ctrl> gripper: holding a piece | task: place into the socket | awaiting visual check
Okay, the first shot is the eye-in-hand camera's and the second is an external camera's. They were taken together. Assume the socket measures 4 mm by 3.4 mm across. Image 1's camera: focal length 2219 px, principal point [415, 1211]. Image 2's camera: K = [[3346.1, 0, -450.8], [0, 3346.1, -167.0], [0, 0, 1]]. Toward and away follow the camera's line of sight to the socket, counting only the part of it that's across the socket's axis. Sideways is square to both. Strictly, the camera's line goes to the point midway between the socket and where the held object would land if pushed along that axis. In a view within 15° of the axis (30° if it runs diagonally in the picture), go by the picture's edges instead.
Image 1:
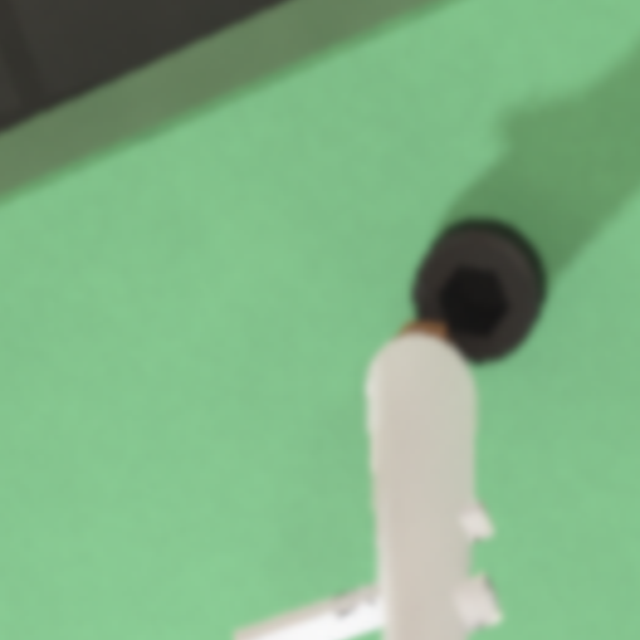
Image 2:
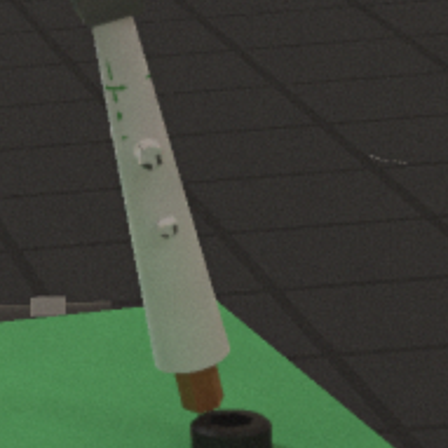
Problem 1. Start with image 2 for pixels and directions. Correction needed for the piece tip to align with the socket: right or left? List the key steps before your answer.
Leading end at [203, 403], socket at [230, 420]
Gap along the axis ≈ 0.6 mm
Pushed straight in, it lands at [204, 409]
Its miss has a component of 26.0 px left
Scale that way ≈ 12.1 px/mm
Offset = 26.0 / 12.1 = 2.1 mm
Answer: right

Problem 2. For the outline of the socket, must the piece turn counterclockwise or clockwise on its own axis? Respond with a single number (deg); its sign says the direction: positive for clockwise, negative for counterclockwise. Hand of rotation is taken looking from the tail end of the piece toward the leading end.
-3

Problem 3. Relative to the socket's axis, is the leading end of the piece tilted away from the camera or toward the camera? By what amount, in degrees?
12° away

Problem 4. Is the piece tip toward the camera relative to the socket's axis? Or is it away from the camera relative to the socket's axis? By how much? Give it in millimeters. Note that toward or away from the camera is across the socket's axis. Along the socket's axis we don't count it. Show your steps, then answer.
Image 2: leading end at [203, 403], socket at [230, 420]
Image 1: leading end at [421, 350], socket at [473, 301]
Let g be the gap along the axis, d the offset away from image 2's camera, and s the offset to the right in image 2
s ≈ -2.1 mm
In image 2 it looks 1.4 mm out along the axis: 0.95 g + 0.31 d = 1.4
In image 1 it looks -1.0 mm across the axis (right is positive): -0.81 d - 0.59 s = -1.0
Solving: g = 0.6 mm, d = 2.8 mm
Answer: 2.8 mm away

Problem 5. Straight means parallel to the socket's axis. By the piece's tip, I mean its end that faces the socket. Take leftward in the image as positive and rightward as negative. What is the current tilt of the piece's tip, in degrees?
-9°

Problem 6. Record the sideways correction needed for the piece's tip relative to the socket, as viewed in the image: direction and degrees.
Left, 9°
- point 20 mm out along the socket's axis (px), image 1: [387, 447]
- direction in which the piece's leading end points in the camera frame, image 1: [-0.01, -0.75, 0.67]
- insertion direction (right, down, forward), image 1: [0.21, -0.63, 0.75]
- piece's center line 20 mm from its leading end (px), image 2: [153, 193]
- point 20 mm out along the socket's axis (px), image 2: [219, 187]
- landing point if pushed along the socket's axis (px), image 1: [423, 346]

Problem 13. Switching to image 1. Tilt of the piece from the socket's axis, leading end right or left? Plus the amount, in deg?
15° left

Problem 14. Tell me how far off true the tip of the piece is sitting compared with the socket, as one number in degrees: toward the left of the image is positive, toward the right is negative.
15°
